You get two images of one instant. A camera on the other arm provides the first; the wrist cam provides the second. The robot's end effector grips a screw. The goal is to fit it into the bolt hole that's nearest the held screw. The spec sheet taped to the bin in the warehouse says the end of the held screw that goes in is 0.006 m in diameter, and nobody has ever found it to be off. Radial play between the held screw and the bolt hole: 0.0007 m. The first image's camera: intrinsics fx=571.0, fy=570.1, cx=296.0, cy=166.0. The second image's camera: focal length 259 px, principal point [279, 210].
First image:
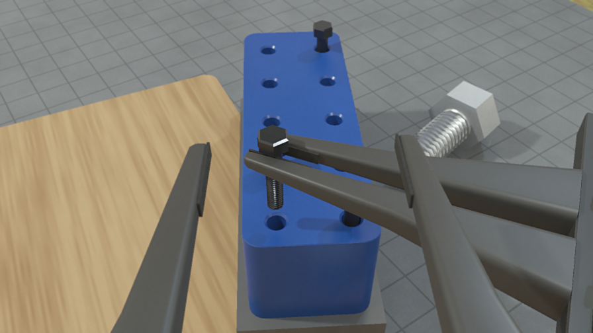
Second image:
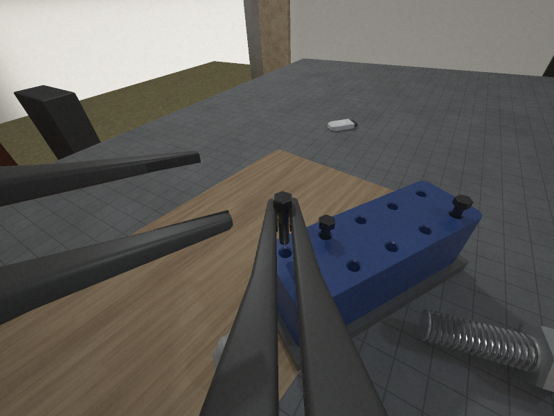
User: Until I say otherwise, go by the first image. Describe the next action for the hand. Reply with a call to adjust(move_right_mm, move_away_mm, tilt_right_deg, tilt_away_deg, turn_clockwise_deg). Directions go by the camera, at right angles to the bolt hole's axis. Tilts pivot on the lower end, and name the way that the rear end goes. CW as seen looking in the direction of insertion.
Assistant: adjust(0.1, 0.3, 0, 0, 0)
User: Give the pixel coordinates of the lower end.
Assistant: [275, 204]
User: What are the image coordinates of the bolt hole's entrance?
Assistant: [276, 221]
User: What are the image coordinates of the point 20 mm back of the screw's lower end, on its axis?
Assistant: [273, 163]
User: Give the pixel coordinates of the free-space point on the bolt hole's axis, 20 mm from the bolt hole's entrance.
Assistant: [275, 183]
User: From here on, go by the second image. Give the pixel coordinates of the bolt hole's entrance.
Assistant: [285, 252]
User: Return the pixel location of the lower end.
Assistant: [284, 241]
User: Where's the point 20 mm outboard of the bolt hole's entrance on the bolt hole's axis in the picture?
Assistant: [284, 228]
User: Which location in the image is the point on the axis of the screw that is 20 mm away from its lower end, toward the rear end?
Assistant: [283, 215]
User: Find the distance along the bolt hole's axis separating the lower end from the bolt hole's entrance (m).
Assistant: 0.0095
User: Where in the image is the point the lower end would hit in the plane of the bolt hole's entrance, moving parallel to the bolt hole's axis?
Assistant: [284, 252]
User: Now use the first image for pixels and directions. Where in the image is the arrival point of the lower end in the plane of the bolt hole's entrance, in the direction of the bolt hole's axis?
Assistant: [276, 221]
